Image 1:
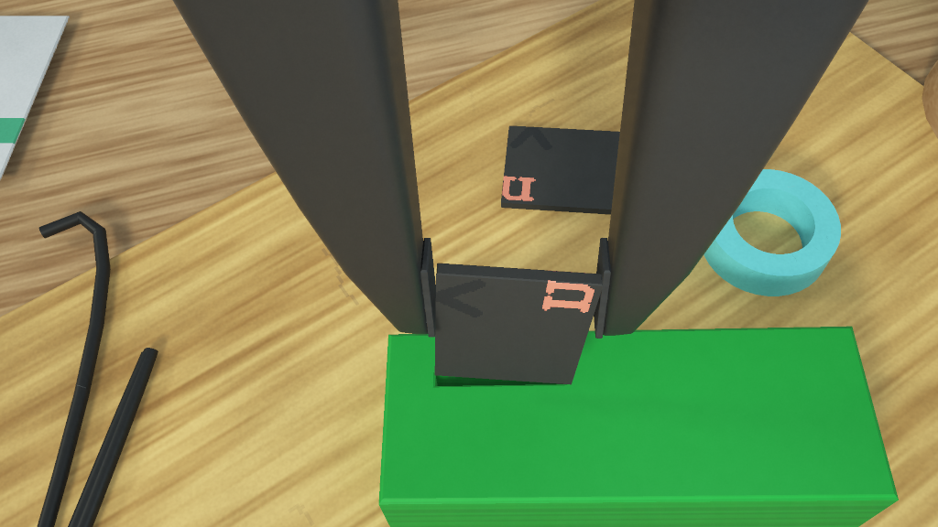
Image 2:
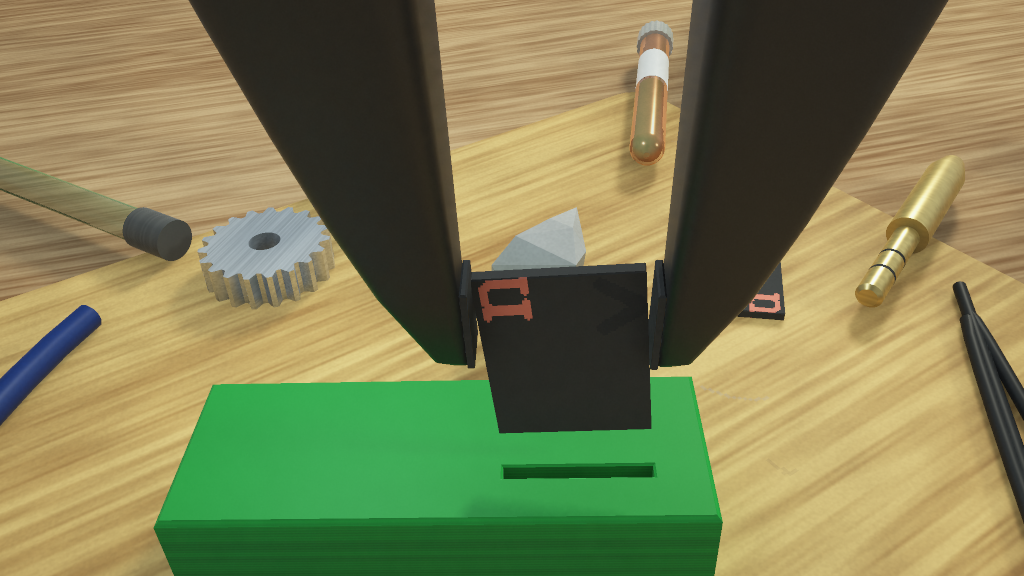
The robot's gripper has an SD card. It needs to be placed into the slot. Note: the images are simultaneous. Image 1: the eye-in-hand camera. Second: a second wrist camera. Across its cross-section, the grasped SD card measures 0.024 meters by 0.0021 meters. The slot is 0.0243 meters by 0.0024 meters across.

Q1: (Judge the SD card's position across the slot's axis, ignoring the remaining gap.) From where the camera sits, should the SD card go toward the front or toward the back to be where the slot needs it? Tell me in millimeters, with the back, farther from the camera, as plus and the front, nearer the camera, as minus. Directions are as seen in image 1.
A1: +2.5 mm

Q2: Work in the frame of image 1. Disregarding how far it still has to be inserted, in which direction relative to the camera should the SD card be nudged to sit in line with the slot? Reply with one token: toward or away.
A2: away

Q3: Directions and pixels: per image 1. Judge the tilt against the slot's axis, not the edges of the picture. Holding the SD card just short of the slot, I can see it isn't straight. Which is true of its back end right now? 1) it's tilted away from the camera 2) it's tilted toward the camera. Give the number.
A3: 1

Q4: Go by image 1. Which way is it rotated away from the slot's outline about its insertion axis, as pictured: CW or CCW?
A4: CW

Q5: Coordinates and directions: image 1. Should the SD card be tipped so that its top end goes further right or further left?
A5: left

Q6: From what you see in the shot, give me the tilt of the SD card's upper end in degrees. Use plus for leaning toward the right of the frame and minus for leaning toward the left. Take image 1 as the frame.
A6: 5°

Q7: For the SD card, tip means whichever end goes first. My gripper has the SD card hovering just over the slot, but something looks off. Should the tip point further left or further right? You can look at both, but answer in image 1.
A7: Further right.
